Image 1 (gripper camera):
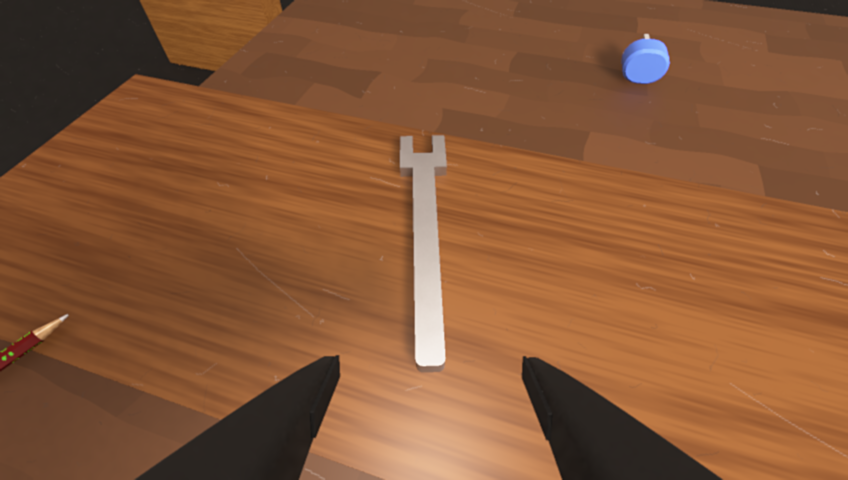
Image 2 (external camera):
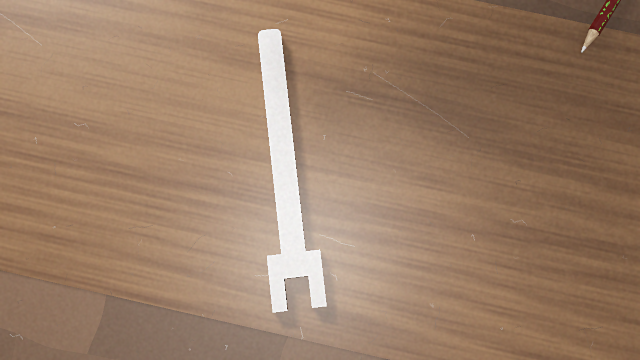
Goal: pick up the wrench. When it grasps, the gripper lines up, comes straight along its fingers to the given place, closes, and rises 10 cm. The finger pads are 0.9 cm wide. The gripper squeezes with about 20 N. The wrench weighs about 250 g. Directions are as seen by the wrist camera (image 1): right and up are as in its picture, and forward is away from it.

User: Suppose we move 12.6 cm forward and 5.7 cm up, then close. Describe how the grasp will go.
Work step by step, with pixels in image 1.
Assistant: Open fingertips: (377, 221) and (478, 221)
Their height above the table: 1.8 cm
Way in: clear.
Between the pads: nothing. They close 0.7 cm to the side of it.
Answer: The fingers miss it, and close on air.

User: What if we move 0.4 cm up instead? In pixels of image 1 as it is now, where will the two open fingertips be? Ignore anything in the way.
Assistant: (340, 355) and (521, 356)

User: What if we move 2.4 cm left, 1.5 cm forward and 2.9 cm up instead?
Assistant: (286, 282) and (452, 282)

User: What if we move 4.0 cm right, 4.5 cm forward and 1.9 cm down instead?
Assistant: (446, 379) and (588, 380)

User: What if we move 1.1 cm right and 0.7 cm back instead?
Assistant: (367, 371) and (558, 373)

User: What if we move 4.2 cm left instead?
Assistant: (224, 365) and (405, 366)

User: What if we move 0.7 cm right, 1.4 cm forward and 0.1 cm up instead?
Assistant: (364, 353) and (531, 354)

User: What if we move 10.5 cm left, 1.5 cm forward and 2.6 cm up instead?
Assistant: (81, 288) and (245, 288)
